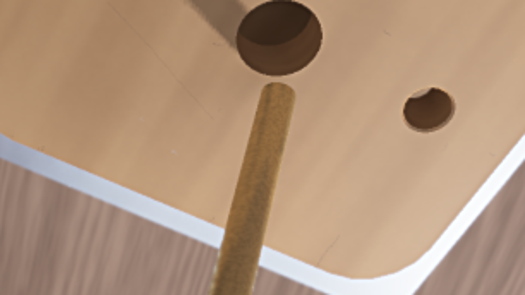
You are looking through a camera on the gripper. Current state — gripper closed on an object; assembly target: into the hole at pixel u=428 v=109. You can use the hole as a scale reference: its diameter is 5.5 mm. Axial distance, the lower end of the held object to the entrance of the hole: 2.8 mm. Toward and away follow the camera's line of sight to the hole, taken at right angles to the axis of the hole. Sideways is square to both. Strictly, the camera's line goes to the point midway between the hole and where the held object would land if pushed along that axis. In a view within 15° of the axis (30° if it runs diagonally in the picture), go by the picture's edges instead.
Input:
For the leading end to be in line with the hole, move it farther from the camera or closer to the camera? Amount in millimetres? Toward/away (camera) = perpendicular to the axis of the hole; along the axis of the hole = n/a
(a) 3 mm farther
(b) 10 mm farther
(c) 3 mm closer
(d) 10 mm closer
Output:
b

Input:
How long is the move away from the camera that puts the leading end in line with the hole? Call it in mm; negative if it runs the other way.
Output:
10

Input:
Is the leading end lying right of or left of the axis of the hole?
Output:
left

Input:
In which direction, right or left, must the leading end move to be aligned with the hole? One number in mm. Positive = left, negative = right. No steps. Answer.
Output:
-15

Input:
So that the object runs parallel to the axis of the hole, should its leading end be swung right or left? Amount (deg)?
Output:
19.1° left

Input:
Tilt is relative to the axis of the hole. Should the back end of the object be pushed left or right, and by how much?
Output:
Right, 19.1°

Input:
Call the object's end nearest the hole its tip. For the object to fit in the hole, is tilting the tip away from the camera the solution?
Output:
Yes

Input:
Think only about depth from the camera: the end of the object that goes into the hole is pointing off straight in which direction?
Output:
Toward the camera
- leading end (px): (279, 93)
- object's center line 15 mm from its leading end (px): (253, 196)
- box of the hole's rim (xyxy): [404, 88, 452, 130]
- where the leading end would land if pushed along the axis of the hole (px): (276, 80)
